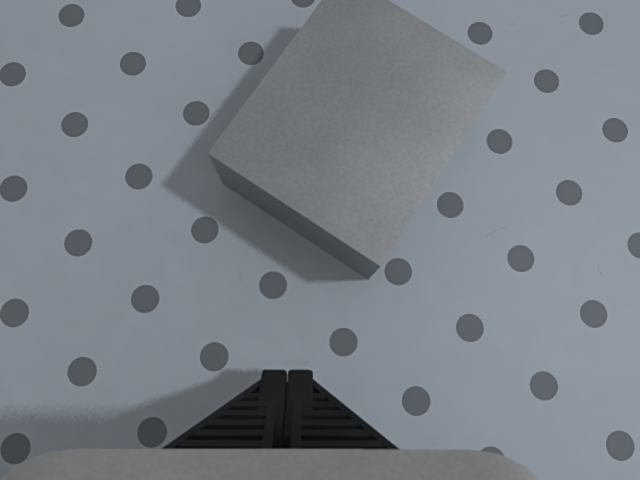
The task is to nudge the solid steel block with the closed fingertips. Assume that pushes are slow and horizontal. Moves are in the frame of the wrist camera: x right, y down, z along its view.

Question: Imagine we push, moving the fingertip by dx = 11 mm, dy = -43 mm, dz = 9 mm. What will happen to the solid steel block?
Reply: It slides along with almost no turn.

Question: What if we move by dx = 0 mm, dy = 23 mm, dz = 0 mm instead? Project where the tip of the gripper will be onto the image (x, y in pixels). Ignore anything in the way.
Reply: [287, 479]
